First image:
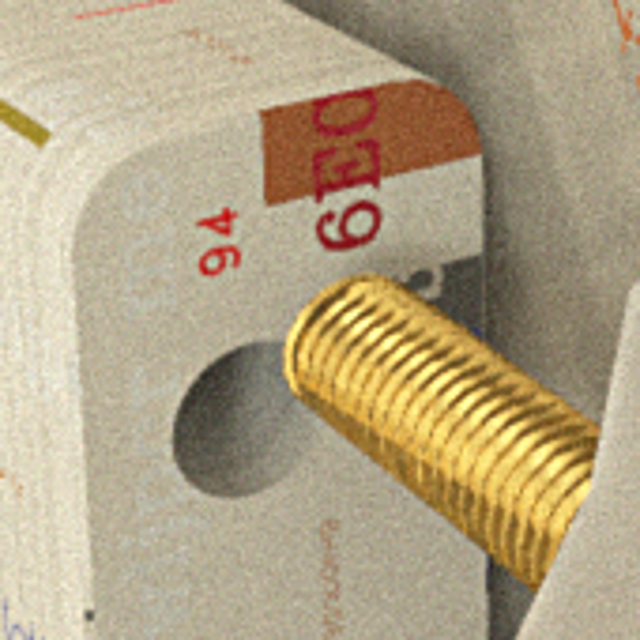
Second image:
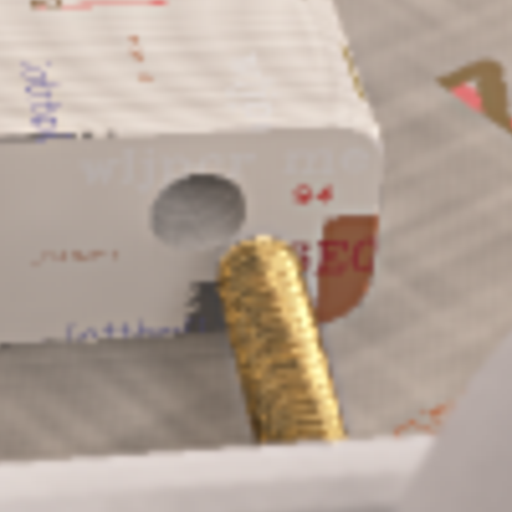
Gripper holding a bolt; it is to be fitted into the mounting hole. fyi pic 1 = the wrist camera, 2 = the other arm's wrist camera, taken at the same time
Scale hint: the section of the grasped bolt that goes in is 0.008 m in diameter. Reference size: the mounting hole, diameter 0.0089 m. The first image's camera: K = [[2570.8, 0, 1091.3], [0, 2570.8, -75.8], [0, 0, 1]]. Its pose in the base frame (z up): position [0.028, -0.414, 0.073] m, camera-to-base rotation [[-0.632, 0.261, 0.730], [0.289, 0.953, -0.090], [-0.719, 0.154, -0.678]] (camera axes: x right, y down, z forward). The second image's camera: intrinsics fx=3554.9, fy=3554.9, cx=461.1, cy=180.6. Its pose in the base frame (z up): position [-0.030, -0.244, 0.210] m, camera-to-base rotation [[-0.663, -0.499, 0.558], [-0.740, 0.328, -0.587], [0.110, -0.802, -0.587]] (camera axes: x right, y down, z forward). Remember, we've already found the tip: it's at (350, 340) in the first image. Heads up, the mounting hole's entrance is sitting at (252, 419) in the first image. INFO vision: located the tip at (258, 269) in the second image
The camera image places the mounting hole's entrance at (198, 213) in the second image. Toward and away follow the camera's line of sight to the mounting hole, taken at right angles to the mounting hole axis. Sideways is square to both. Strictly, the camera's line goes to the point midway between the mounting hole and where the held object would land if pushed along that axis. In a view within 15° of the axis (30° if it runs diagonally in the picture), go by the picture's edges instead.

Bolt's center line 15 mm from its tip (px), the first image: (500, 455)
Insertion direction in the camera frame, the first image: [-0.69, -0.23, 0.68]
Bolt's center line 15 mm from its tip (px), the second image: (284, 373)
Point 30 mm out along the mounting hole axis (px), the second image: (259, 428)
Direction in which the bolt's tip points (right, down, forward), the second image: [-0.20, -0.59, 0.79]
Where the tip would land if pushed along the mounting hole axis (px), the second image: (250, 242)
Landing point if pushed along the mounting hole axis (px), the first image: (312, 314)

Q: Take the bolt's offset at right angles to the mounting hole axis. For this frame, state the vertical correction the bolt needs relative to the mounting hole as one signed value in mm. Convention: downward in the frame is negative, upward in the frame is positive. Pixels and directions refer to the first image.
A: -6.1 mm

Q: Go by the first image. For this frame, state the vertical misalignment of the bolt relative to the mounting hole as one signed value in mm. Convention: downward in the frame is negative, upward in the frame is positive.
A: +6.1 mm

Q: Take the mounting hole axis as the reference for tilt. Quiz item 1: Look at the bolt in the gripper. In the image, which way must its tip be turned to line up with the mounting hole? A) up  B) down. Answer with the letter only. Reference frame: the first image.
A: B

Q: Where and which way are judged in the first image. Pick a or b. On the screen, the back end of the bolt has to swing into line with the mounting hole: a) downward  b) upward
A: b
